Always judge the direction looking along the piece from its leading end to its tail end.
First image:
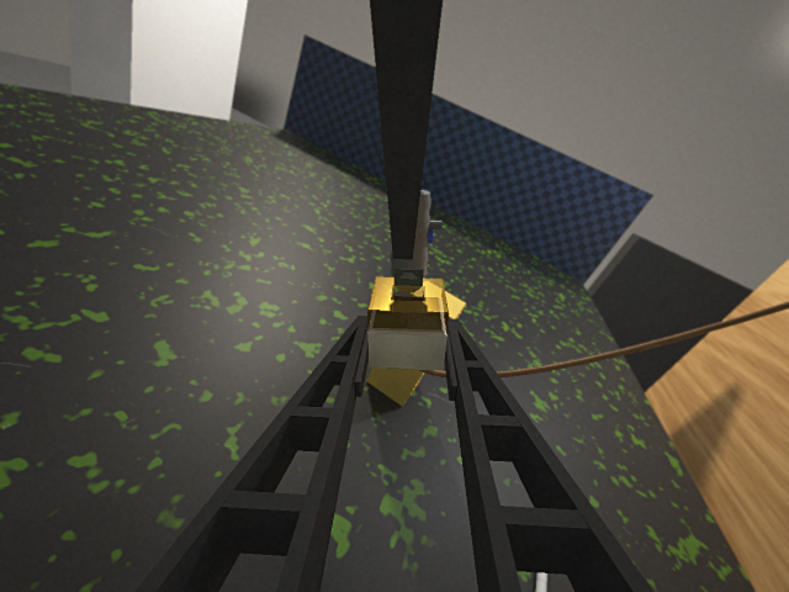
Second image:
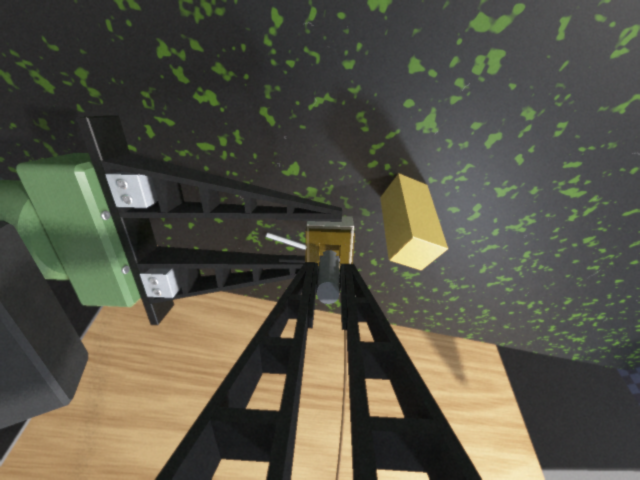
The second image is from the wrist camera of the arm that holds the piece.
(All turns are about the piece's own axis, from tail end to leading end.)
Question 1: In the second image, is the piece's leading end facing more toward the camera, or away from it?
away
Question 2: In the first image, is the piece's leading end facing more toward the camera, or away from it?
away
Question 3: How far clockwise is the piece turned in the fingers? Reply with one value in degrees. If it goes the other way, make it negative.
0
